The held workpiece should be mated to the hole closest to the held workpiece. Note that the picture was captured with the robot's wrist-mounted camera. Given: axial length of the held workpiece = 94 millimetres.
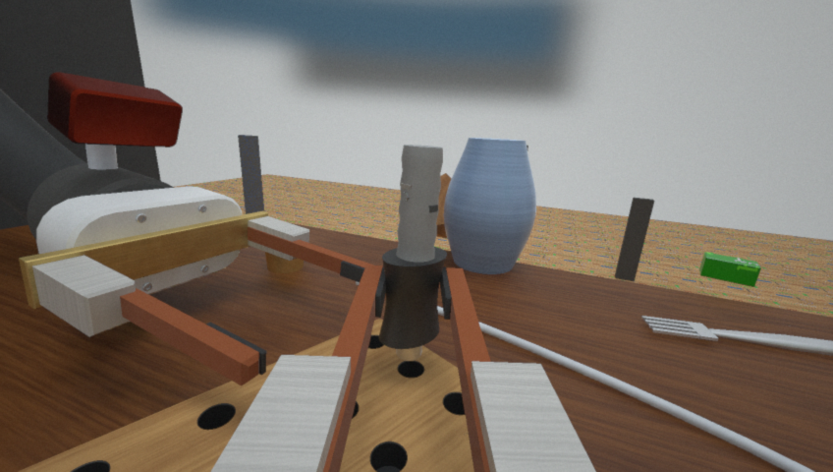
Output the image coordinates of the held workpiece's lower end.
(408, 353)
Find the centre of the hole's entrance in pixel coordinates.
(411, 368)
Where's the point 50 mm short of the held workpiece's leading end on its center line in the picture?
(415, 252)
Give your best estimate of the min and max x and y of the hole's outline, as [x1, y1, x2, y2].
[398, 360, 423, 377]
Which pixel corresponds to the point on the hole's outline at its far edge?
(411, 360)
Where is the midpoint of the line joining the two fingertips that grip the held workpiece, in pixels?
(414, 275)
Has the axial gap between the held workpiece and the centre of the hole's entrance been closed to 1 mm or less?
No
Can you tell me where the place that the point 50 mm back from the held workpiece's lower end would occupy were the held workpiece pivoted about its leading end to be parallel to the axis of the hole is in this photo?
(413, 253)
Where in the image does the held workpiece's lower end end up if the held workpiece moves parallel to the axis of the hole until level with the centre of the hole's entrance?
(407, 368)
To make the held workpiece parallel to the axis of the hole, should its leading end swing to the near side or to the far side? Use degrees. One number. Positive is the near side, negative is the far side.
0
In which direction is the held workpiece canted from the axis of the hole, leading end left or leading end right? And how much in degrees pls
Left, 1 deg
